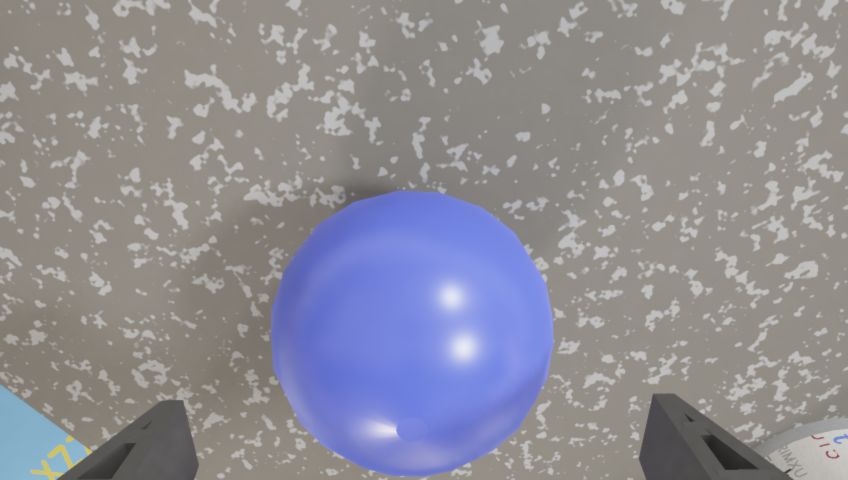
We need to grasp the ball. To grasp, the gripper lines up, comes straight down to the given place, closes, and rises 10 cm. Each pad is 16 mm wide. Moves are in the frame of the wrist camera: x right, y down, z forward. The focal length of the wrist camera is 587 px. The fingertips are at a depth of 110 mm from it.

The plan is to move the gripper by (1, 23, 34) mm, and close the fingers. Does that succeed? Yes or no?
No

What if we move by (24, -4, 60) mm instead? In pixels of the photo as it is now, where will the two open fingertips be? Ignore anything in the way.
(355, 349) and (648, 346)

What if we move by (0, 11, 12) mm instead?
(214, 465) and (623, 459)

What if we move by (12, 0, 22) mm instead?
(284, 401) and (661, 395)

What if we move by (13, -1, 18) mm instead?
(283, 399) and (672, 394)

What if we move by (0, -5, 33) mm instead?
(245, 369) and (594, 365)

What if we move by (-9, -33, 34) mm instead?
(208, 251) and (555, 247)

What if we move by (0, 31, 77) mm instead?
(287, 450) and (554, 446)

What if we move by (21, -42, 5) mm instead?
(309, 207) and (743, 203)
